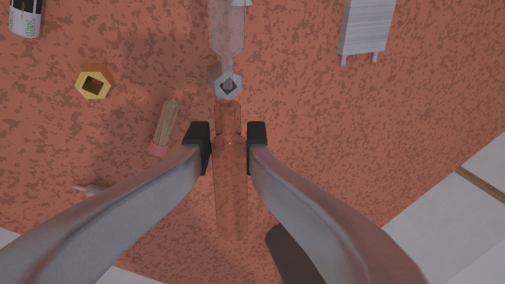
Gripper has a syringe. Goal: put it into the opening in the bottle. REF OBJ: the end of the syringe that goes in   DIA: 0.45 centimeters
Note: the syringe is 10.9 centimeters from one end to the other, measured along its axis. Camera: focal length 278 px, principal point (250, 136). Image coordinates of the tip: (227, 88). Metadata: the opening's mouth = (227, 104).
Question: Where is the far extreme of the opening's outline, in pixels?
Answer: (227, 101)
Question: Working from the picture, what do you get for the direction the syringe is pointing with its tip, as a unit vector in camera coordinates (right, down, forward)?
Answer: [-0.03, 0.86, 0.51]
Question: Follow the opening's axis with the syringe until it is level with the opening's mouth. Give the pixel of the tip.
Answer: (228, 100)
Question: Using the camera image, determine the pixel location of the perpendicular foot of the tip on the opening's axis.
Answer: (226, 92)
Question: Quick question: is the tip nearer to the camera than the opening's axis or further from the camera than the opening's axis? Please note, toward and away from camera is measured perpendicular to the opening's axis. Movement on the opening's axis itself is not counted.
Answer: Further
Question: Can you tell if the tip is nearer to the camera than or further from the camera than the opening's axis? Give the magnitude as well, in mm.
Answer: Further, 4.7 mm
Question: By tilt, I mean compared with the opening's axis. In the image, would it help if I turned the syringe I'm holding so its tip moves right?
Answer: Yes
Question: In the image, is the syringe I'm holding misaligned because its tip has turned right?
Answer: No
